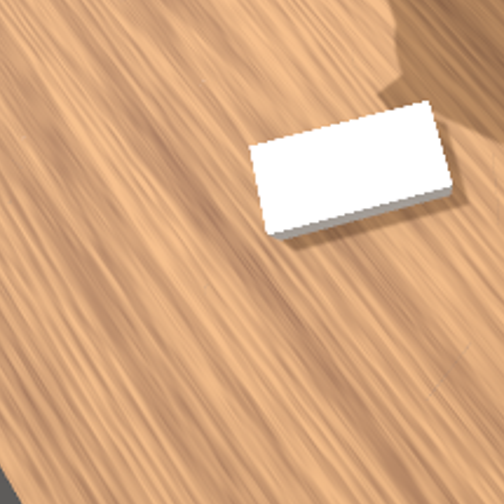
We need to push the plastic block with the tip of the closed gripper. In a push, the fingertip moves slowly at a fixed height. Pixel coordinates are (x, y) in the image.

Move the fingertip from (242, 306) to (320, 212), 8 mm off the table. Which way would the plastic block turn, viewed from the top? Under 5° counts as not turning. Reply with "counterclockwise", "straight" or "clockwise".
clockwise
